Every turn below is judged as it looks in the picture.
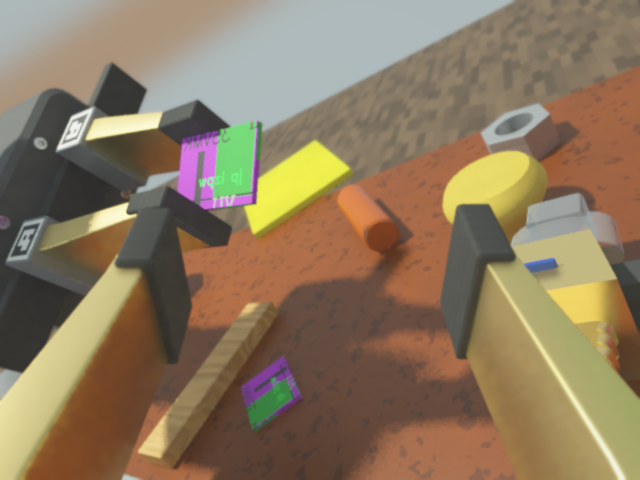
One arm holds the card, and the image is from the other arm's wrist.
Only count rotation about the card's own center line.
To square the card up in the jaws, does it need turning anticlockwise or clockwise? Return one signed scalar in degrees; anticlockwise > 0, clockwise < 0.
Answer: -16

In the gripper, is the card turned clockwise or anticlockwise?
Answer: anticlockwise
